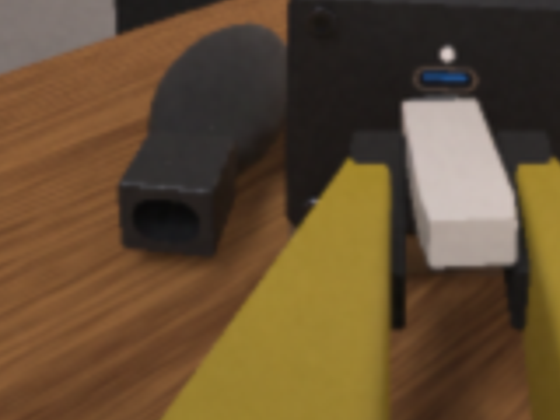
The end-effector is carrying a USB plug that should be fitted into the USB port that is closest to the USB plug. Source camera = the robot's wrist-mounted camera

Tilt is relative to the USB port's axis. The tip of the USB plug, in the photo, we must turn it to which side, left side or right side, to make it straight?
right

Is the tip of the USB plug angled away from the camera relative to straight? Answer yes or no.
yes

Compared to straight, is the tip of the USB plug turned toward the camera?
No

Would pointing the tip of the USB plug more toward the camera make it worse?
No

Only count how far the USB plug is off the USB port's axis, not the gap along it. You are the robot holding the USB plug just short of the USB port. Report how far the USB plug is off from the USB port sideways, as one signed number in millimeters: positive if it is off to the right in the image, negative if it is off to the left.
-2.0 mm

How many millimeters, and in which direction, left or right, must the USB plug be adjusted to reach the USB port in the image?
2.0 mm, right

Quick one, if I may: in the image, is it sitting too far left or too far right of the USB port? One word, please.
left
